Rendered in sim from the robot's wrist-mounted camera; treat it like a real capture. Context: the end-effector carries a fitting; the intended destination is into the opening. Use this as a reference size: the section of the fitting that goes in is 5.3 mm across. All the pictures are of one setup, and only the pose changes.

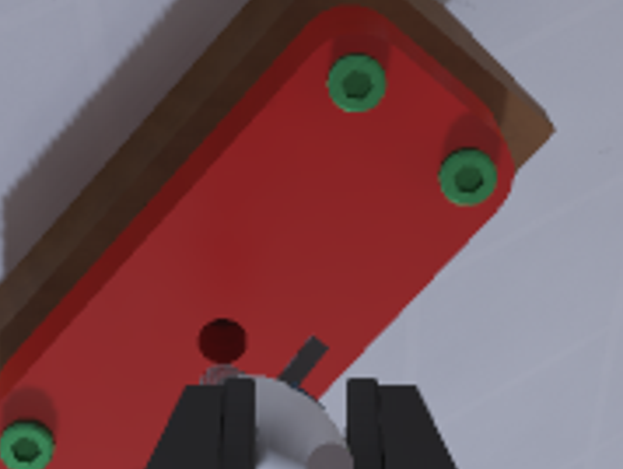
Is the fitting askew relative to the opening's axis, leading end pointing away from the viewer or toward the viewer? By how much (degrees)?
away, 20.1°
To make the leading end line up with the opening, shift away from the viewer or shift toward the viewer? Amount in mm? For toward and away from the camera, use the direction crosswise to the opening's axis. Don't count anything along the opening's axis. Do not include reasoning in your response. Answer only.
0.0 mm
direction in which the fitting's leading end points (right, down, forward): [-0.16, 0.01, 0.99]
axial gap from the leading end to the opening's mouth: 12.3 mm

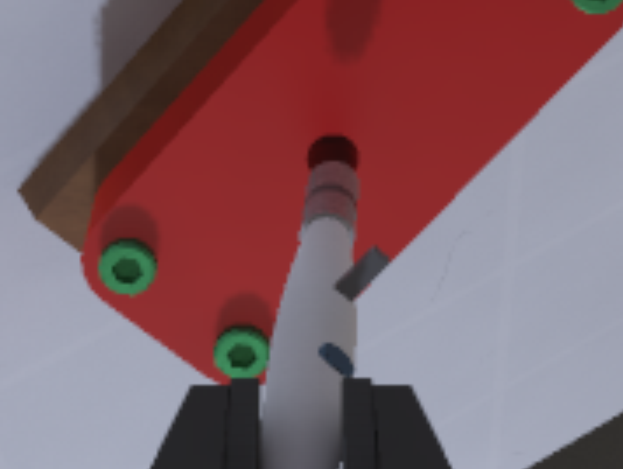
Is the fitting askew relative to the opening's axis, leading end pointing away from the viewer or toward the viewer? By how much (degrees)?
0.0°
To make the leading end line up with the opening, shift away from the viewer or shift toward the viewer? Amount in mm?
0.0 mm
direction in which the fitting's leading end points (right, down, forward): [0.07, -0.42, 0.91]
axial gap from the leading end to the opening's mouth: 5.6 mm

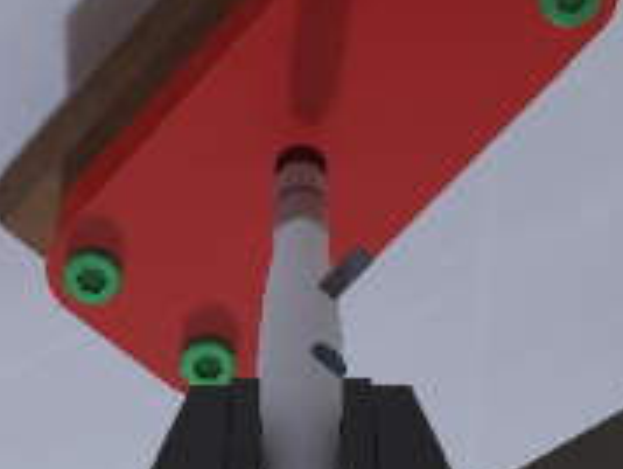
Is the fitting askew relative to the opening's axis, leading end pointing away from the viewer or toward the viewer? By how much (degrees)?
0.0°
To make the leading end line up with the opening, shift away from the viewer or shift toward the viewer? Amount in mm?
0.0 mm
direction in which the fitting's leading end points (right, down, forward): [0.00, -0.42, 0.91]
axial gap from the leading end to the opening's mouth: 3.1 mm

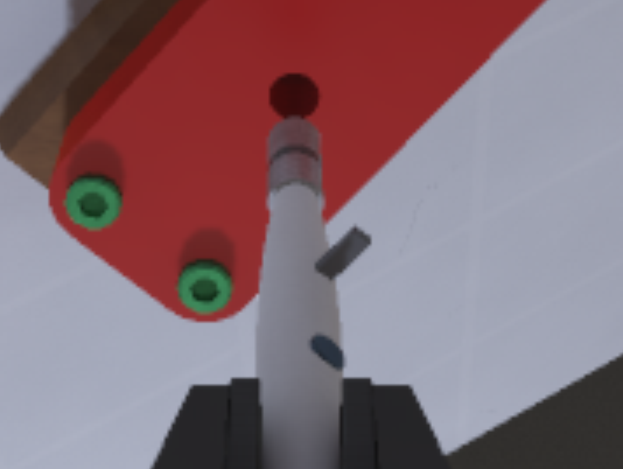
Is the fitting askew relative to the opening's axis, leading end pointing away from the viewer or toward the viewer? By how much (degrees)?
toward, 5.4°
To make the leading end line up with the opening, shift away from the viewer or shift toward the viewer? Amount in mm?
away, 1.2 mm
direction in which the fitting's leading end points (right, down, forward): [-0.01, -0.51, 0.86]
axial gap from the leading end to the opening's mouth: 13.5 mm

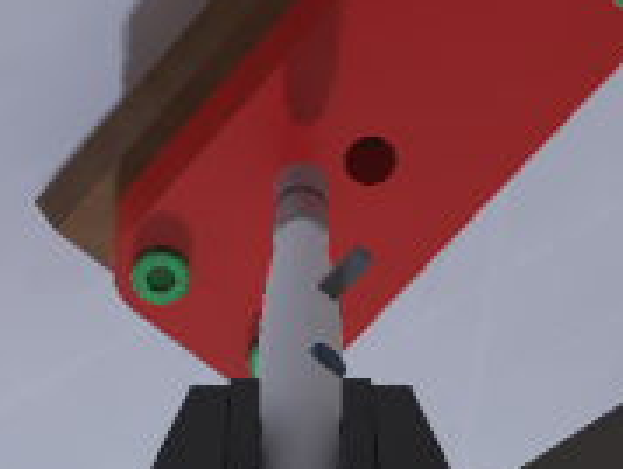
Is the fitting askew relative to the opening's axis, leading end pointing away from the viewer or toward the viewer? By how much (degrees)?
toward, 0.3°
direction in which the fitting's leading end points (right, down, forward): [0.00, -0.42, 0.91]
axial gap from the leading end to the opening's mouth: 3.0 mm

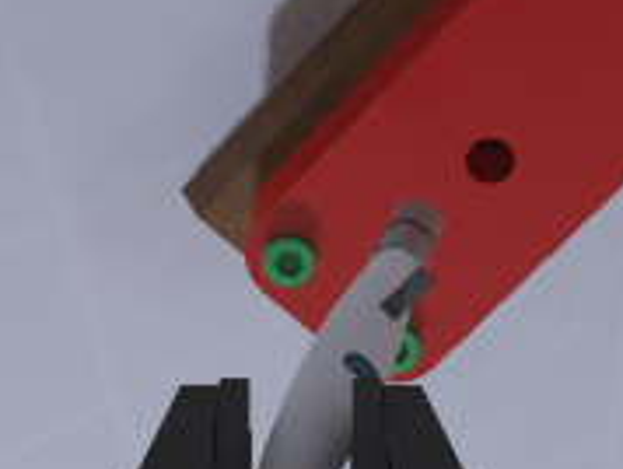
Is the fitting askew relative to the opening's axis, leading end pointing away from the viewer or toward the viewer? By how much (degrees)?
away, 2.6°
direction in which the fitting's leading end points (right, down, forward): [0.22, -0.34, 0.91]
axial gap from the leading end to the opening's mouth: 15.9 mm

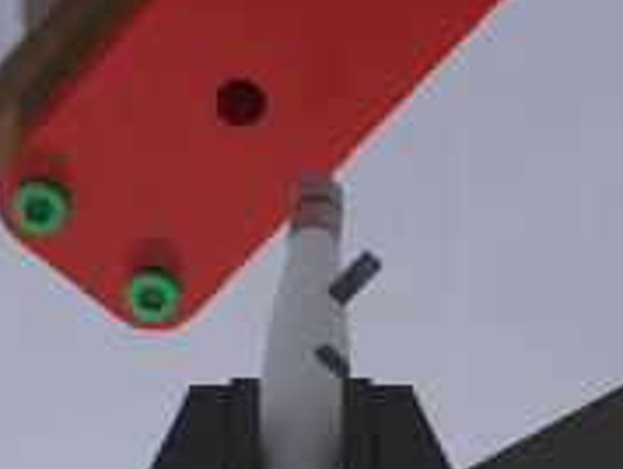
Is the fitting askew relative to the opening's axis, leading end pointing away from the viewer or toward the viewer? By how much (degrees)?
away, 0.7°
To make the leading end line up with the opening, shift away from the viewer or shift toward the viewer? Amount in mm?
toward, 4.3 mm
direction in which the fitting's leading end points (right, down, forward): [0.03, -0.39, 0.92]
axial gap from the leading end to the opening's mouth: 11.2 mm

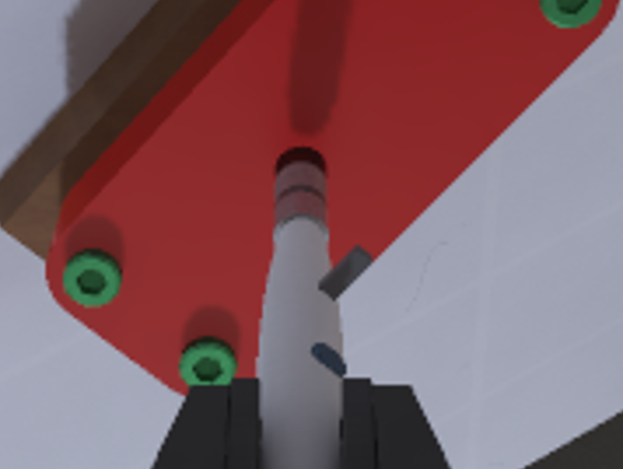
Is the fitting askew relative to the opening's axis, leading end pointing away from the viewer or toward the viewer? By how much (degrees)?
0.0°
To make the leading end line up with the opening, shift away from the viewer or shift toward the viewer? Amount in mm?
0.0 mm
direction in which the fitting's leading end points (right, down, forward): [0.00, -0.42, 0.91]
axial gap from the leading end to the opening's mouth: 2.6 mm
